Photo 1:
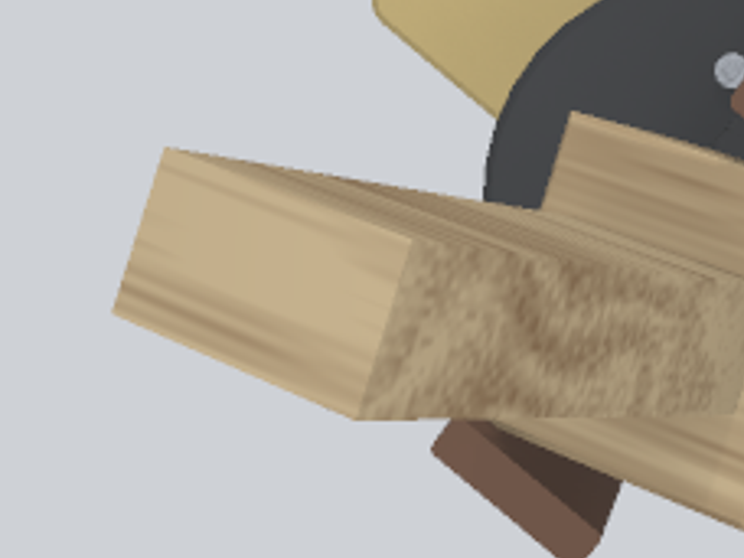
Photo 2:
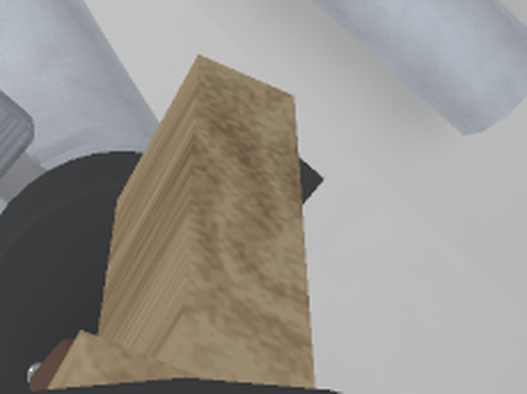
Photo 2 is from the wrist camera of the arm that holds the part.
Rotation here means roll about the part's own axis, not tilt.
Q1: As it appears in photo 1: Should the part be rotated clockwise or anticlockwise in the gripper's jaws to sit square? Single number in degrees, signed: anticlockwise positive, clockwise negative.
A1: -25.4

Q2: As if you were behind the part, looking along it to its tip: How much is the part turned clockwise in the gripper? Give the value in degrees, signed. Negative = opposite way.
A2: 25.4

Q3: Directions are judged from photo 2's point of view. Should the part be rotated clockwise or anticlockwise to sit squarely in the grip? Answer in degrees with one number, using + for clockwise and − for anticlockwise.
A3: -25.4

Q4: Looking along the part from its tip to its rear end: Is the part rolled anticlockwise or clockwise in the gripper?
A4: anticlockwise
